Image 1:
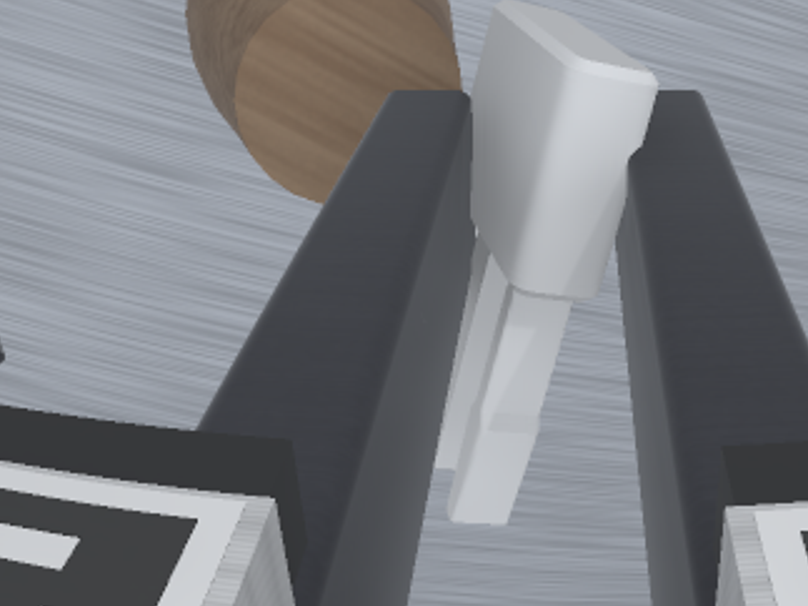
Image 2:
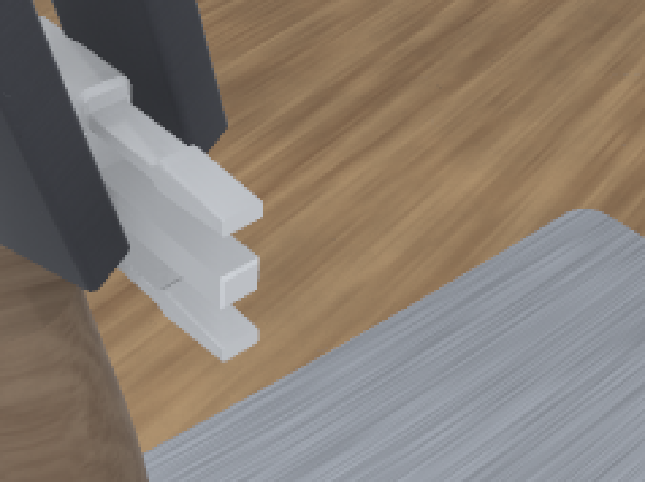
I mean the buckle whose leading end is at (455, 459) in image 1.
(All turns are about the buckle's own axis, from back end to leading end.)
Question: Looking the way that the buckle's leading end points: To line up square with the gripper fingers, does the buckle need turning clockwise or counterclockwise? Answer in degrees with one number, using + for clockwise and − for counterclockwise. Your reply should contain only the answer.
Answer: 18
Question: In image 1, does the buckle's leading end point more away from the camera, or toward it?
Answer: away
